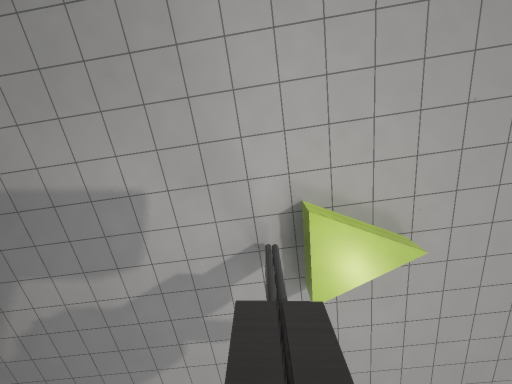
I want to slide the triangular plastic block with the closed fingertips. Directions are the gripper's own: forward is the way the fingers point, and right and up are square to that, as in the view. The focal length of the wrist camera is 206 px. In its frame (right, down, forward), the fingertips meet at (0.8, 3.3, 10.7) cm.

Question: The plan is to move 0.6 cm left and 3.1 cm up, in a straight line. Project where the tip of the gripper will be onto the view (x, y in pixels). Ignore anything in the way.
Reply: (260, 199)

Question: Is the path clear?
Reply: Yes
